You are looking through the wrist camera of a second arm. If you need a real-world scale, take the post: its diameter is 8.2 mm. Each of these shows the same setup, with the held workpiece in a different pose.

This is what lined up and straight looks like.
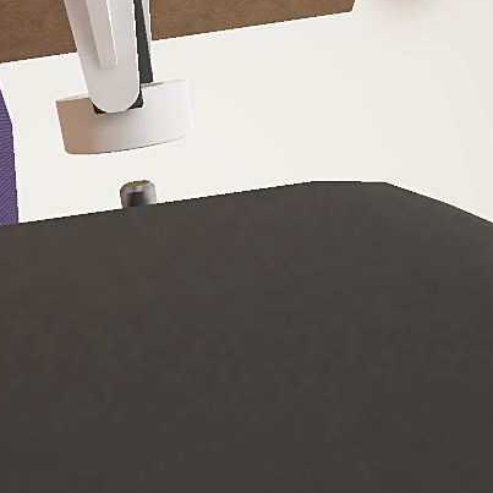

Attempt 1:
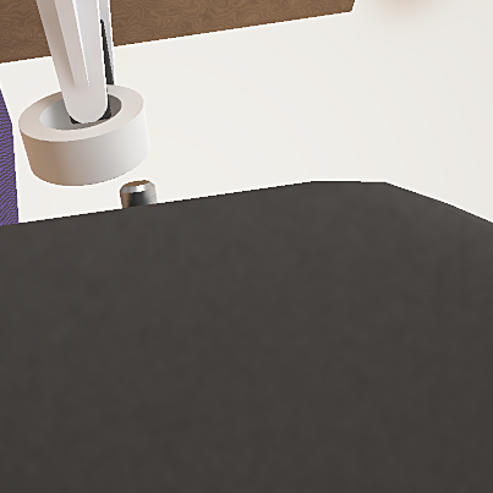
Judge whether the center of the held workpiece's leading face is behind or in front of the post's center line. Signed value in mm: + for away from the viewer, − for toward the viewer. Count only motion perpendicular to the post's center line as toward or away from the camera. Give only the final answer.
9.0

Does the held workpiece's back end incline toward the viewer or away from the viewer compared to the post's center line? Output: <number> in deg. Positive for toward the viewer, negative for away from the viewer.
20

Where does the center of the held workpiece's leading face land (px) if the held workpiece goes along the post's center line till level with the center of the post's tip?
[95, 182]

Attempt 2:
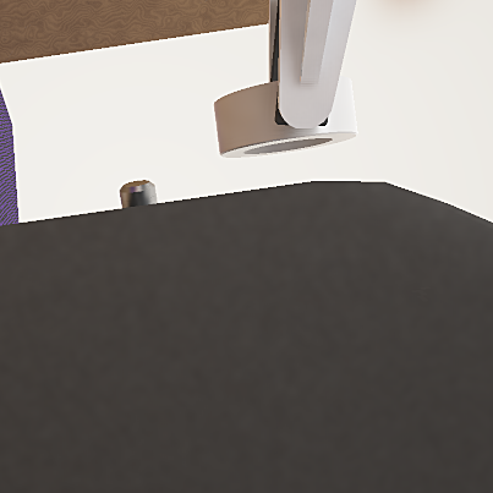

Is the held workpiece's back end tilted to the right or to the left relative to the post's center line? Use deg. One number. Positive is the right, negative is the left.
0

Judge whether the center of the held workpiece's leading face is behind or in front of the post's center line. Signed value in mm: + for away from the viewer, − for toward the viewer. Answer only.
-2.0

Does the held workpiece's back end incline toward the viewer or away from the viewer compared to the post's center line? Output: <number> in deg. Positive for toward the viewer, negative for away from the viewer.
-15

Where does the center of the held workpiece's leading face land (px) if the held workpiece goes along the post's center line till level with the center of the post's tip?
[288, 164]

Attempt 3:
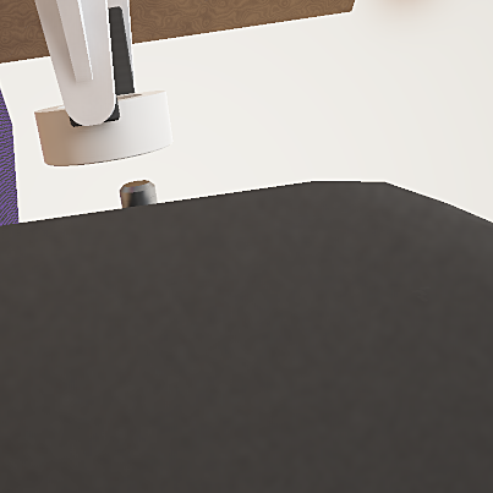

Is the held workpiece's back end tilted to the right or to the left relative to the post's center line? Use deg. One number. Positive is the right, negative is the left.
0

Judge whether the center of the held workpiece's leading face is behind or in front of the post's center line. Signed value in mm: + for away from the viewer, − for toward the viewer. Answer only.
-0.3

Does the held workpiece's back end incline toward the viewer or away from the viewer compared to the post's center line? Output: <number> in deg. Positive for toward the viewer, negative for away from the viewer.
0

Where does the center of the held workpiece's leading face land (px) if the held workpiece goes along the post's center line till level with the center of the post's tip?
[115, 187]

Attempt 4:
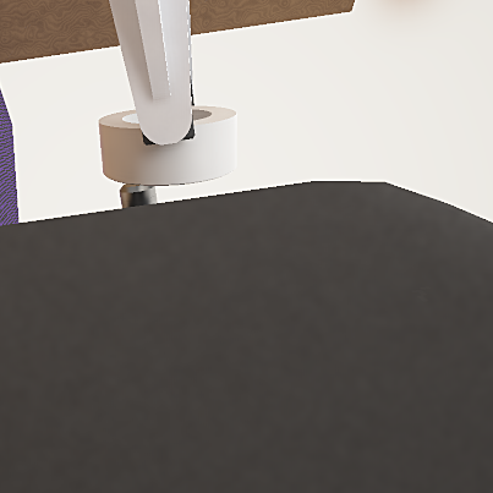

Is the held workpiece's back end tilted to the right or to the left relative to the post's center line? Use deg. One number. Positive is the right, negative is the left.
5

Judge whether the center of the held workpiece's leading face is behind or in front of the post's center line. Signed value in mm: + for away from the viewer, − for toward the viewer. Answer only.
-5.3

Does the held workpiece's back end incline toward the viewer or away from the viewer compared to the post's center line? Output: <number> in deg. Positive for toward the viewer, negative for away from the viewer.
4

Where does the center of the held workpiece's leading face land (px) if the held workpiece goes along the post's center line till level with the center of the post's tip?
[171, 182]

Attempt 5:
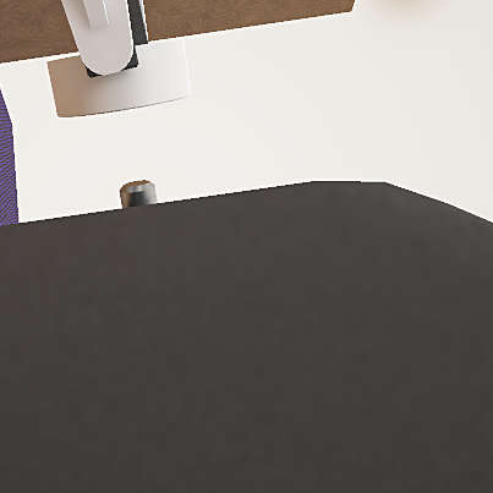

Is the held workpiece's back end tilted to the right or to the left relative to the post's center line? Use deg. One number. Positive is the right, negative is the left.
0

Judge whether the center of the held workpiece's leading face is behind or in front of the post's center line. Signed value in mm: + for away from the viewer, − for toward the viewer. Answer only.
-3.0

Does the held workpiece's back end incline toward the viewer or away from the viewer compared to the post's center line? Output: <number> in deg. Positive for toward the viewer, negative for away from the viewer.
0

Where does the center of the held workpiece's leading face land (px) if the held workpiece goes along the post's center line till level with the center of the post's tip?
[137, 185]

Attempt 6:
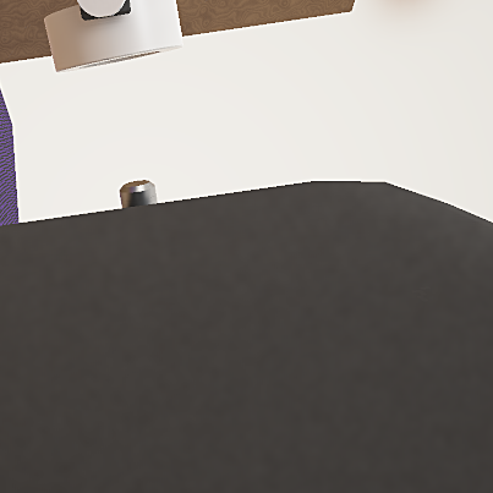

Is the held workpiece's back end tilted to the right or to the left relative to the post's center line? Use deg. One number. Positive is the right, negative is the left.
-2

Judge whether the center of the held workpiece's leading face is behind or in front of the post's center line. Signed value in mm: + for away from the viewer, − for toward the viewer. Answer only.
5.1

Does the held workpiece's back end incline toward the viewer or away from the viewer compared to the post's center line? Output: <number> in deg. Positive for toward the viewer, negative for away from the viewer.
-1

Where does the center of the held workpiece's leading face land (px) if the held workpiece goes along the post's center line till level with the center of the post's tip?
[139, 178]
